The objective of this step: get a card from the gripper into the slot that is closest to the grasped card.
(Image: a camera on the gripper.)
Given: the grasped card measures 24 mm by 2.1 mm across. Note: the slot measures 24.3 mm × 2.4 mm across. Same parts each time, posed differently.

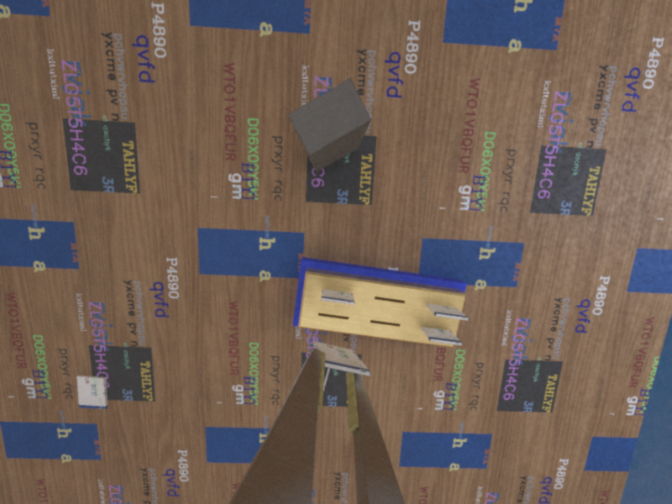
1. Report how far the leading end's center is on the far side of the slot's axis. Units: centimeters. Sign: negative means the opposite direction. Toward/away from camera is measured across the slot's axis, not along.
-0.27

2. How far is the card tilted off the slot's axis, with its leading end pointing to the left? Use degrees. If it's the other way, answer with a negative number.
+12

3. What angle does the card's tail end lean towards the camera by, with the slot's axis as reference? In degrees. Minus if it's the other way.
+10

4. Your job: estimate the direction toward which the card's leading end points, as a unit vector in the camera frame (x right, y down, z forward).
[-0.23, 0.02, 0.97]

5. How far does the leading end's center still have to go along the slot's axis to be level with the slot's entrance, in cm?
5.15 cm

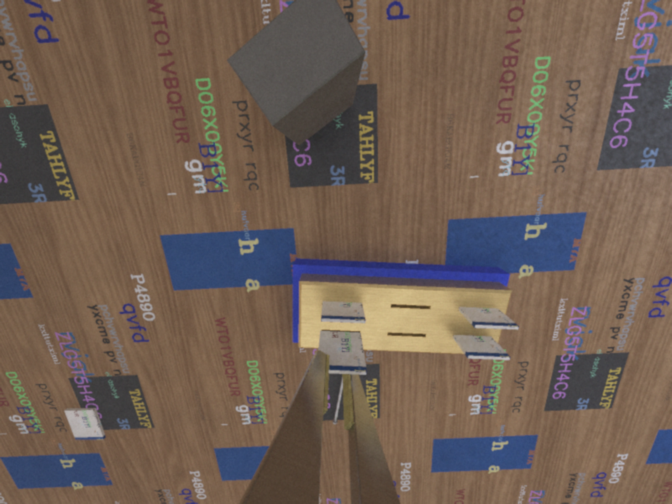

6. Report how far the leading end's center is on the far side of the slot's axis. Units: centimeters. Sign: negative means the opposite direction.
-0.50

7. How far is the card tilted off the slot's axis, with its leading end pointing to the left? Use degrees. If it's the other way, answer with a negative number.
0

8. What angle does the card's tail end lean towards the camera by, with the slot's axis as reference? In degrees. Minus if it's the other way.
0

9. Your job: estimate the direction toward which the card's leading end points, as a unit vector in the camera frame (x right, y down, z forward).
[0.00, -0.29, 0.96]

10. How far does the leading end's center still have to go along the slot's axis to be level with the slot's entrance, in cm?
0.85 cm

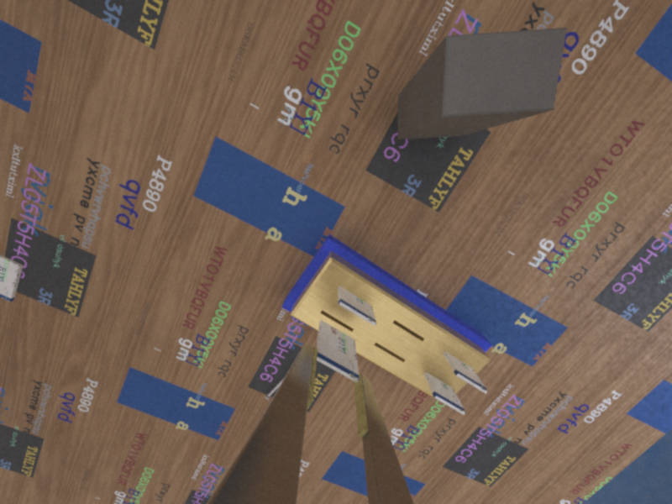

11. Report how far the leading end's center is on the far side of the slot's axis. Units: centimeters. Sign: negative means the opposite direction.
0.00

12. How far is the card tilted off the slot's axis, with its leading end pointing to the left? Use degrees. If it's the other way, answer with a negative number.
0

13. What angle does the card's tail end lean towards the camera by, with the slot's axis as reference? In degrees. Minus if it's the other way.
0

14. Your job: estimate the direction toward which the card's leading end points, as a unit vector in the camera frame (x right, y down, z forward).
[0.00, -0.29, 0.96]

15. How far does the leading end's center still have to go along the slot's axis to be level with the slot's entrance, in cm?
1.06 cm
